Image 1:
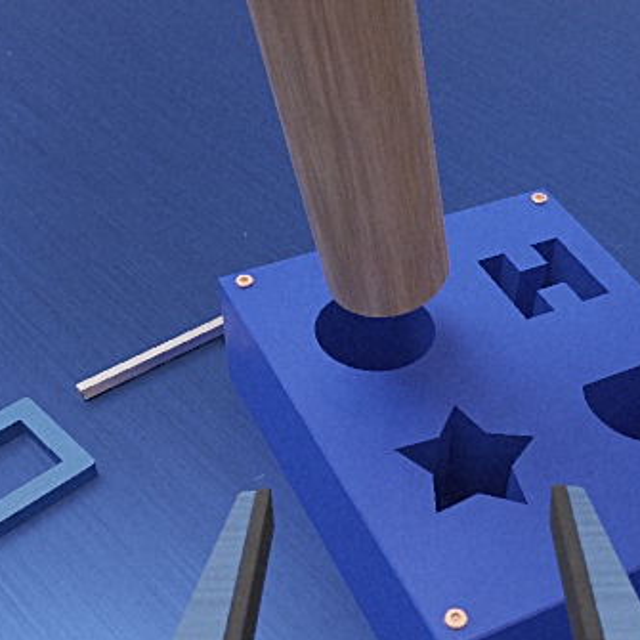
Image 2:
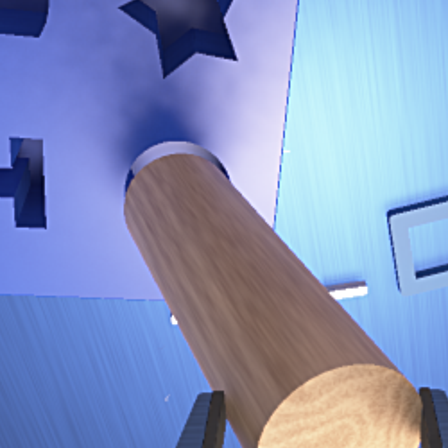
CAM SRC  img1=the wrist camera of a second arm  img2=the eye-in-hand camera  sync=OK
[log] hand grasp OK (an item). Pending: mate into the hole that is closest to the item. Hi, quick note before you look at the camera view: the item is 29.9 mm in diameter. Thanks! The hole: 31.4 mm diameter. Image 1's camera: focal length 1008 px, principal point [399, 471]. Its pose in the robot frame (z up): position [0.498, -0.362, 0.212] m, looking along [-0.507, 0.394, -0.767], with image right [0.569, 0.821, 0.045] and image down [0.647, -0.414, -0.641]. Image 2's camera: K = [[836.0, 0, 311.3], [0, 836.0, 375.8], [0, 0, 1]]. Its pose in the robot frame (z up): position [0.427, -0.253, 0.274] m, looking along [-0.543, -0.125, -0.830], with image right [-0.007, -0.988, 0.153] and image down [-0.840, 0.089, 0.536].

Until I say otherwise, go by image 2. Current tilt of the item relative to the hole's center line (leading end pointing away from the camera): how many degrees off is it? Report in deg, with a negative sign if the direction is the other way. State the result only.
0

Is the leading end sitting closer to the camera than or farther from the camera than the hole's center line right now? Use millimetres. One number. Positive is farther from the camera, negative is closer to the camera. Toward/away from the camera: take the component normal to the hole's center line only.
-4.2

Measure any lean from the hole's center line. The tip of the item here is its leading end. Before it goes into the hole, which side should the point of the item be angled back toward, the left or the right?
It should be angled back toward the right.

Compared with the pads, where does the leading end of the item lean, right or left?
left

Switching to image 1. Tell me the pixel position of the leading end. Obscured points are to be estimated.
[387, 269]

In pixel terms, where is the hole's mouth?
[375, 328]

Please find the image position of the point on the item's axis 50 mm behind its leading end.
[350, 91]

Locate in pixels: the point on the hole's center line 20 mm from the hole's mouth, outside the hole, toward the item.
[377, 266]

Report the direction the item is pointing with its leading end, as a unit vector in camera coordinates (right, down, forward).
[0.13, 0.54, 0.83]

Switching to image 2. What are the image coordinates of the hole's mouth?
[179, 194]

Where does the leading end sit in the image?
[179, 208]

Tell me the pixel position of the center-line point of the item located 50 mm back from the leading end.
[233, 286]

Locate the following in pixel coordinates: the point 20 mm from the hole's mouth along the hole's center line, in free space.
[180, 220]

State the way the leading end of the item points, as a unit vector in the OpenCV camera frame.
[-0.36, -0.50, 0.78]

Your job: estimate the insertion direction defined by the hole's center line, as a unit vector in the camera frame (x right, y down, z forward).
[-0.15, -0.54, 0.83]

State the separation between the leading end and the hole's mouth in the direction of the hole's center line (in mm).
22.2 mm

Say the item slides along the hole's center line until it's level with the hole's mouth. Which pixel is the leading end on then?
[177, 180]

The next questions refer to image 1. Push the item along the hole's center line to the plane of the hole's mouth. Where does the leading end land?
[384, 338]

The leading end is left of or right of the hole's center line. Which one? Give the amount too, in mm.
right, 2.4 mm

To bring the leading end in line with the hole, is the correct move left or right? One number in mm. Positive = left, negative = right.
2.4

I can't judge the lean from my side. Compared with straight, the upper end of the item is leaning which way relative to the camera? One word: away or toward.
toward

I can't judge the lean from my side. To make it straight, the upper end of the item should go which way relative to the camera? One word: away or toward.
away
